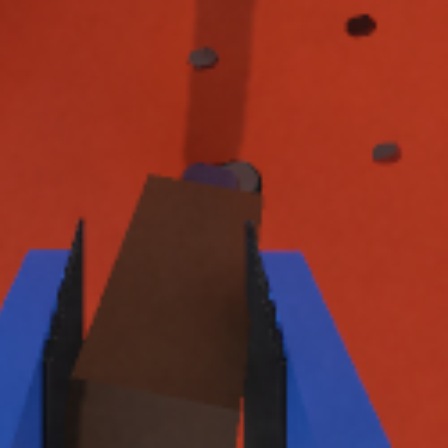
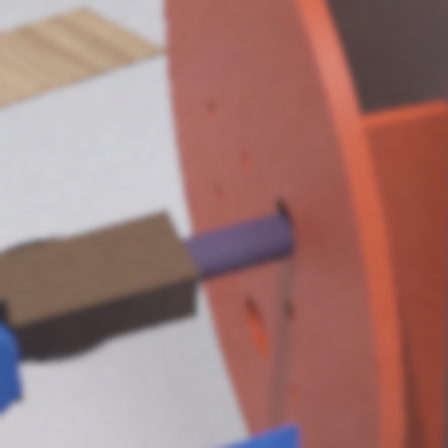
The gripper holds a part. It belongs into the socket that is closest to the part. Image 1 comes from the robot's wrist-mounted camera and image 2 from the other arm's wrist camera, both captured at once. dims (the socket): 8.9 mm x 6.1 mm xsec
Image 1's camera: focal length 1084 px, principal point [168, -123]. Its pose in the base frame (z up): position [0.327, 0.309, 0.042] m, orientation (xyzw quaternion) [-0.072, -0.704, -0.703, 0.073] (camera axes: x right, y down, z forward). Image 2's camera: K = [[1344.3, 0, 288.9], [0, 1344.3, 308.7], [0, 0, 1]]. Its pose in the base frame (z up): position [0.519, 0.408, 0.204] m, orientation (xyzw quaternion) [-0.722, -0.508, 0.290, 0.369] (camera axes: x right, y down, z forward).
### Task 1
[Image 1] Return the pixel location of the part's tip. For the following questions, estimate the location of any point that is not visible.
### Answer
[210, 182]

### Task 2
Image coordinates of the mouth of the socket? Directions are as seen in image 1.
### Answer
[229, 186]

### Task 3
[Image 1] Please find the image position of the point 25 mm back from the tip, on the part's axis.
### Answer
[195, 245]

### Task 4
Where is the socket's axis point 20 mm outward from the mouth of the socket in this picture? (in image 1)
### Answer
[238, 231]

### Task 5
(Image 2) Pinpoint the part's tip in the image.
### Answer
[287, 234]

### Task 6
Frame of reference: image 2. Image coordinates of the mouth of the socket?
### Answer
[285, 220]

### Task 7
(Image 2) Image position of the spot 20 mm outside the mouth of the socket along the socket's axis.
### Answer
[172, 243]

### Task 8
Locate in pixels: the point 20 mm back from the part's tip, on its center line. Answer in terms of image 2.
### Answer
[177, 264]

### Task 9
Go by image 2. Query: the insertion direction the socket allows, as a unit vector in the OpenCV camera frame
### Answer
[0.95, -0.21, 0.24]

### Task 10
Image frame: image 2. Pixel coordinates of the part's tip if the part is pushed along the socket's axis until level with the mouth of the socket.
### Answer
[290, 233]

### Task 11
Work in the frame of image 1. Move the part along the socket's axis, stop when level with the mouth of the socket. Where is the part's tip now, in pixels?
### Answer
[209, 181]

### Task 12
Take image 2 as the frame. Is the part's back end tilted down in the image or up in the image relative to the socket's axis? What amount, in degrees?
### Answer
3° down

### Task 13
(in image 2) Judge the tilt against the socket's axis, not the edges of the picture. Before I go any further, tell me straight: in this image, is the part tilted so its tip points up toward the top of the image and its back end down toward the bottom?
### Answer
Yes

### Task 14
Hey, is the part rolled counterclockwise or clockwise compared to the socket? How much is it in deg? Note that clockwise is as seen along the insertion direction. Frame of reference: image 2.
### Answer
20° clockwise

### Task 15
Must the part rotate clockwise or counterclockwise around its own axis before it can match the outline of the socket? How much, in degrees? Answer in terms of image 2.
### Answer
20° counterclockwise

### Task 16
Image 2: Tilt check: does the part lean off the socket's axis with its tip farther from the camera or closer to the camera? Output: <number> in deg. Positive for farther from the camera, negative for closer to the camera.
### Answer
6

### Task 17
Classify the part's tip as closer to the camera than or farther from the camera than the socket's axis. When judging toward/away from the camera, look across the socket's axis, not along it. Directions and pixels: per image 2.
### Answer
Closer

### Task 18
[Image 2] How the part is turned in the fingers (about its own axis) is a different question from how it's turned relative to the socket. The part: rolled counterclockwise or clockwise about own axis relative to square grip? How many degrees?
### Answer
8° clockwise

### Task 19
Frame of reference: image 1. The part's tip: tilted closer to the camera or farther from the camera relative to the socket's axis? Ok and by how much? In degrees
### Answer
0°
